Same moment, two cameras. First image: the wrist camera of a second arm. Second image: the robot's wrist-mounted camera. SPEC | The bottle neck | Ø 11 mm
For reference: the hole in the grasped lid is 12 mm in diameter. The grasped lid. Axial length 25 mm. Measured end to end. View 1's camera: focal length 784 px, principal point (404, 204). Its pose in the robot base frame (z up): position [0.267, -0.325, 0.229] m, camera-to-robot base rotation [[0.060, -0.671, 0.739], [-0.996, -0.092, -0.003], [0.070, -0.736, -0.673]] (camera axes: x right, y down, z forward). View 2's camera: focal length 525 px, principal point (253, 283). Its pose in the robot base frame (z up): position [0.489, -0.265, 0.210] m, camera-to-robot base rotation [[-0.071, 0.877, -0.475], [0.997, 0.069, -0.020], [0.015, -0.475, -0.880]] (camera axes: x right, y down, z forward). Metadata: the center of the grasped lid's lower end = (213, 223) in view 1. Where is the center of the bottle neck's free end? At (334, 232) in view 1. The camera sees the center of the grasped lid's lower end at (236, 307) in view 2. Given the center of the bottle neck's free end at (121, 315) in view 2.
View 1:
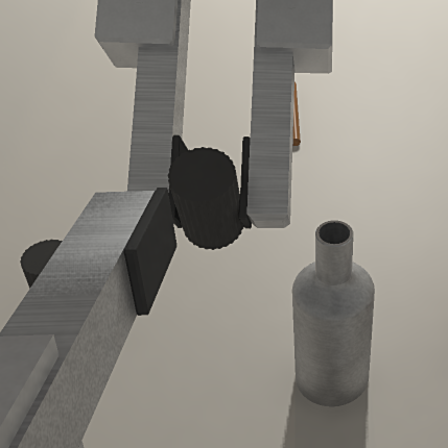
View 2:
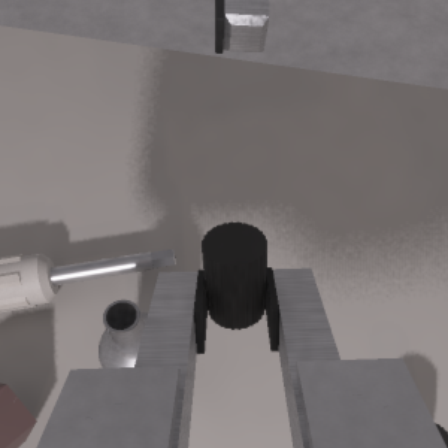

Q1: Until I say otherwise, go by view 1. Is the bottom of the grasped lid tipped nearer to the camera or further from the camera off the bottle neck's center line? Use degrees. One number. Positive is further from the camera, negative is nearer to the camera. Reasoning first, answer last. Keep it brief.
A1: Bottom at (213, 223)
20 mm back along its center line: (204, 184)
If it were straight, that would be at (206, 169)
The difference has a component of 13.0 px nearer to the camera
At about 2.48 px/mm, that's 13.0 / 2.48 = 5.2 mm
Its back end leans asin(5.2 / 20) = 15° that way, so its bottom points further from the camera
Final answer: 15
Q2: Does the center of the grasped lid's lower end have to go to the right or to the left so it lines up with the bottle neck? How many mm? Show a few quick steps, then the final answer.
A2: Bottom at (213, 223), bottle neck at (334, 232)
Gap along the axis ≈ 3.3 mm
Pushed straight on, it lands at (214, 231)
Its miss has a component of 119.2 px to the left
Scale that way ≈ 3.55 px/mm
Offset = 119.2 / 3.55 = 33.6 mm
Final answer: right, 33.6 mm
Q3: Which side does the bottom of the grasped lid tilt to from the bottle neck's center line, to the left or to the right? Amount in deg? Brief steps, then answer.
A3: Bottom at (213, 223)
20 mm back along its center line: (204, 184)
If it were straight, that would be at (206, 169)
The difference has a component of 2.1 px to the left
At about 3.93 px/mm, that's 2.1 / 3.93 = 0.5 mm
Its back end leans asin(0.5 / 20) = 1° that way, so its bottom points to the right
Final answer: right, 1 degree
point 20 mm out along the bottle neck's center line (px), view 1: (335, 180)
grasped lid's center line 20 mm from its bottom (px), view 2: (234, 256)
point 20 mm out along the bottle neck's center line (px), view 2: (105, 283)
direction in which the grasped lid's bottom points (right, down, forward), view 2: [0.00, 0.69, 0.72]
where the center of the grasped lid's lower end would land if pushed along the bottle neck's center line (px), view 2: (236, 311)
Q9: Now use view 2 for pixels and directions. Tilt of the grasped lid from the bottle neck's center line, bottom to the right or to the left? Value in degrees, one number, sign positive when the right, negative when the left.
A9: -4
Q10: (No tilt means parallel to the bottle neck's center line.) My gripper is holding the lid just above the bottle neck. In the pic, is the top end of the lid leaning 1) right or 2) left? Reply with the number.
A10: 1
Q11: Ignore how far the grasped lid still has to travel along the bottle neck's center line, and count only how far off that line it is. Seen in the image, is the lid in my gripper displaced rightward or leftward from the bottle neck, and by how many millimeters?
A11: Rightward, 32.7 mm
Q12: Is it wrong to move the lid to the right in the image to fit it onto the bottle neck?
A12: Yes
